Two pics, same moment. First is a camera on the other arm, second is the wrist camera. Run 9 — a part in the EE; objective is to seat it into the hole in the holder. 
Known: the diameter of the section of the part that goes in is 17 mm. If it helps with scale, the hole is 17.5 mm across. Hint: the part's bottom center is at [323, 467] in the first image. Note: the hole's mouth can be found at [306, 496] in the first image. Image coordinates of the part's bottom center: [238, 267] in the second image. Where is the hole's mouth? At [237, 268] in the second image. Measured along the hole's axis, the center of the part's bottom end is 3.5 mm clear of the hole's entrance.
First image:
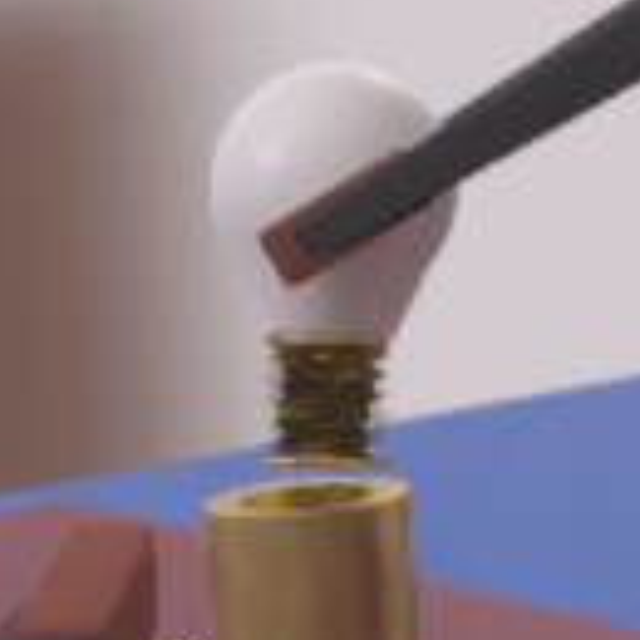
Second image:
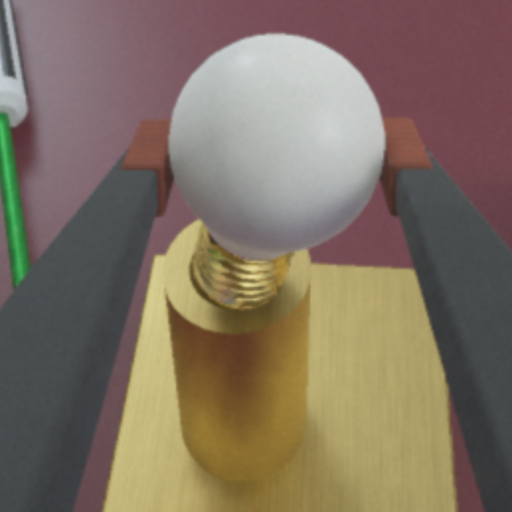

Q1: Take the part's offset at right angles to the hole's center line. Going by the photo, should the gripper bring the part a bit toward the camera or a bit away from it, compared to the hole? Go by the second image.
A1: A bit away from the camera, 2.5 mm.
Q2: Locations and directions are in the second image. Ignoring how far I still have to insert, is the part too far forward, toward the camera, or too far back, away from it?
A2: It's too far forward.
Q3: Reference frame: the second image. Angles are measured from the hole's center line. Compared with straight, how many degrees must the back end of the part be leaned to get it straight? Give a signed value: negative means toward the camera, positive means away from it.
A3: +7°
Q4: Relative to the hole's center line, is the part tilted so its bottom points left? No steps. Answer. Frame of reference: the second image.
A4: Yes
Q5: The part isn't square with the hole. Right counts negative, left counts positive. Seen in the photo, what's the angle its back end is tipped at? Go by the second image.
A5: -10°
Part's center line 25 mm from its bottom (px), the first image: [331, 277]
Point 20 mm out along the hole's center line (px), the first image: [294, 344]
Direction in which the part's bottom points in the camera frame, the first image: [-0.03, 0.99, -0.13]
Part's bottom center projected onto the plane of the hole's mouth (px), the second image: [239, 279]
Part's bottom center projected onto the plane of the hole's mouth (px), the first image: [325, 494]
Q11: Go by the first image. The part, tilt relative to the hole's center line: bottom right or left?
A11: Left
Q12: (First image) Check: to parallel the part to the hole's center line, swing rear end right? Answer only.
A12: No
